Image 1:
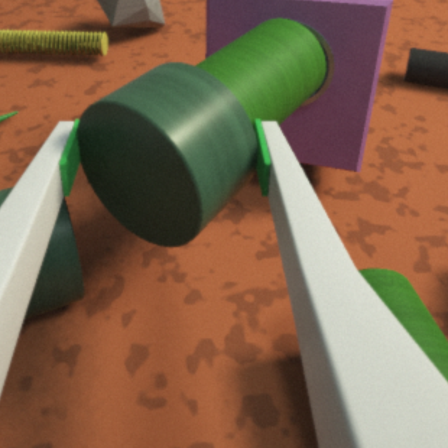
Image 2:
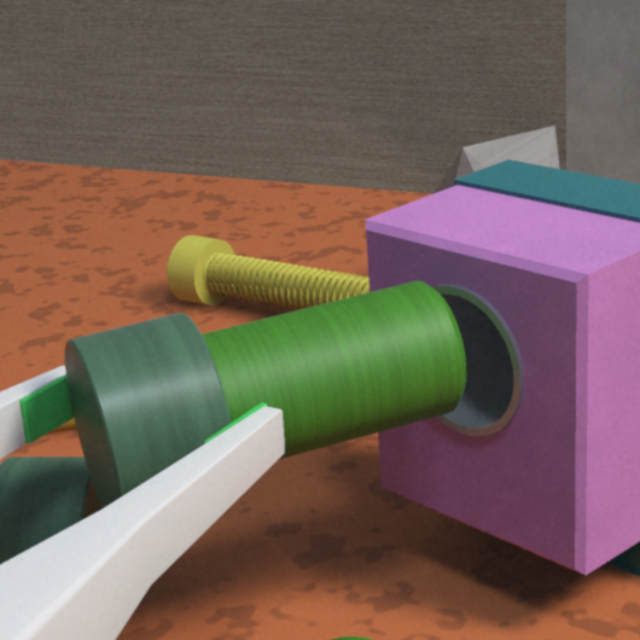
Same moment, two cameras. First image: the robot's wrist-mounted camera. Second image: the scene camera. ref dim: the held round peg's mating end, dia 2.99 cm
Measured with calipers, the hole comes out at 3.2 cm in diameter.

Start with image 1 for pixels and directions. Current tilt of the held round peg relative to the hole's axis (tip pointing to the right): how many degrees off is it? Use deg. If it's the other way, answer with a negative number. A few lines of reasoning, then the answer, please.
Tip at (287, 57)
50 mm back along its center line: (203, 122)
If it were straight, that would be at (268, 133)
The difference has a component of 66.1 px to the left
At about 3.67 px/mm, that's 66.1 / 3.67 = 18.0 mm
Its rear end leans asin(18.0 / 50) = 21° that way, so its tip points to the right
Answer: 21
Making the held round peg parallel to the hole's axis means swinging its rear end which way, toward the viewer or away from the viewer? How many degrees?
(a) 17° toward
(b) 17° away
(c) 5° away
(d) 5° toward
d
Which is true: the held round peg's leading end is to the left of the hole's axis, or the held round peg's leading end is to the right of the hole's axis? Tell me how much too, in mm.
Right, 0.5 mm
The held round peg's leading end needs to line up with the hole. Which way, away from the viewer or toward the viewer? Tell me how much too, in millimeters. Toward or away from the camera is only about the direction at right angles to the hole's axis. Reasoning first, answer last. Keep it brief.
Image 1: tip at (287, 57), hole at (284, 66)
Image 2: tip at (439, 345), hole at (458, 361)
Let g be the gap along the axis, d the offset away from image 1's camera, and s the offset to the right in image 1
s ≈ 0.5 mm
In image 1 it looks -3.2 mm out along the axis: 0.43 g + 0.9 d = -3.2
In image 2 it looks 2.2 mm out along the axis: 0.74 g + 0.44 d - 0.51 s = 2.2
Solving: g = 7.6 mm, d = -7.2 mm
Answer: Away, 7.2 mm
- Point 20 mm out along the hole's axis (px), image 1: (277, 91)
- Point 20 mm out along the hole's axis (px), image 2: (396, 391)
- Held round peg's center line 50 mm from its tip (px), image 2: (225, 401)
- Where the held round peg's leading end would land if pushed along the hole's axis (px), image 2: (462, 334)
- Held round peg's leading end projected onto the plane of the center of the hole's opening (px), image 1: (289, 49)
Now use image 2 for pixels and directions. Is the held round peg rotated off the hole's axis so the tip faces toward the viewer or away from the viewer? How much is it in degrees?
Toward, 20°
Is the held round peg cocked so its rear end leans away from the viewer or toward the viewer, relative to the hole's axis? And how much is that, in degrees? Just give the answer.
Away, 20°
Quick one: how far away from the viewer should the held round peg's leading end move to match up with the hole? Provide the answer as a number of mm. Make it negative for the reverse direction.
5.0
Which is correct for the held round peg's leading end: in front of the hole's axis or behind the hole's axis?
In front
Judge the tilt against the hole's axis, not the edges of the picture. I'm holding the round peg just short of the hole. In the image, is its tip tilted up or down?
Down
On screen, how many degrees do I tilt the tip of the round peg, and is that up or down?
10°, up
